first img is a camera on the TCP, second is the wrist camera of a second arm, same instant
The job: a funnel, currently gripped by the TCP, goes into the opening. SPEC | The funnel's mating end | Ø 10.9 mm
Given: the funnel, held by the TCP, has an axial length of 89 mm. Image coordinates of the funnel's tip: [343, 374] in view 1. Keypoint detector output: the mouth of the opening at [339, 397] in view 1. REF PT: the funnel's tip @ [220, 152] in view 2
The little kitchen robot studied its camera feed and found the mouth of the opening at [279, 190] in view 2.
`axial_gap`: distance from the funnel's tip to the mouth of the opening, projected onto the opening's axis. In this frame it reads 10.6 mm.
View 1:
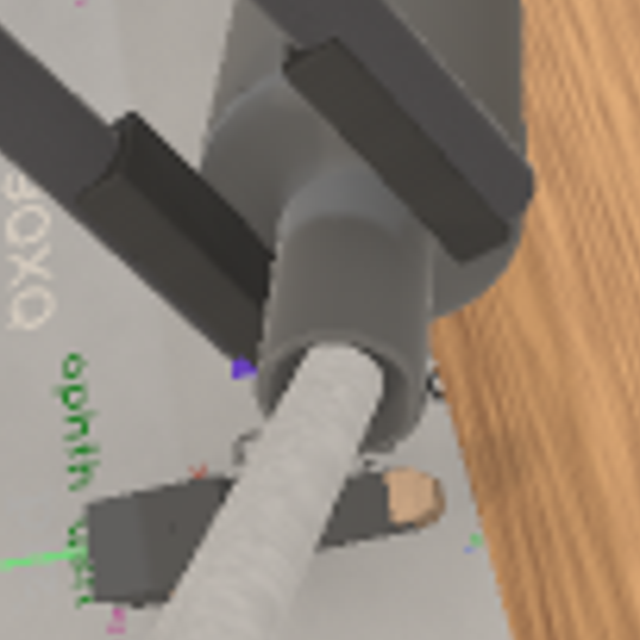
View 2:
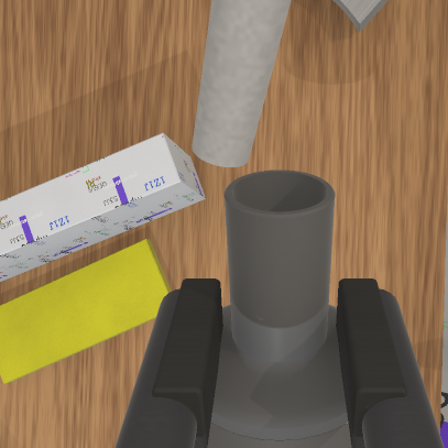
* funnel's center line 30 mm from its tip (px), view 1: [239, 586]
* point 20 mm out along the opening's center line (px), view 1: [324, 524]
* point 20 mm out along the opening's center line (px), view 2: [279, 71]
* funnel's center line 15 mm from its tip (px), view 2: [240, 52]
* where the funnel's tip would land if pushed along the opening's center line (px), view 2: [224, 215]
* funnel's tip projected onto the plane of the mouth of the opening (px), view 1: [350, 310]
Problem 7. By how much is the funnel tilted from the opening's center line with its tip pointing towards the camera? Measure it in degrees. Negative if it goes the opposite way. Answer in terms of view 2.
-7
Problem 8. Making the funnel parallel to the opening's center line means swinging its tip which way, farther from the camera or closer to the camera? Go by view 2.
closer
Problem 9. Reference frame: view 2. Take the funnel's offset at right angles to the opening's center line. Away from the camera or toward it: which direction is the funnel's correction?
Away from the camera.
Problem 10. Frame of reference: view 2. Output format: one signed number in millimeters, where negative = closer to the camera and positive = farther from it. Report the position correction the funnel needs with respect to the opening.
9.3
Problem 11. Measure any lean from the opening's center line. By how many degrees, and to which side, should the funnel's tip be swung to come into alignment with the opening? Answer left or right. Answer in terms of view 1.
14 degrees, left
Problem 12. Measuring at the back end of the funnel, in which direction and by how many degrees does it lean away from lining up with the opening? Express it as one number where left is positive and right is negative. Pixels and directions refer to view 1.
+14°
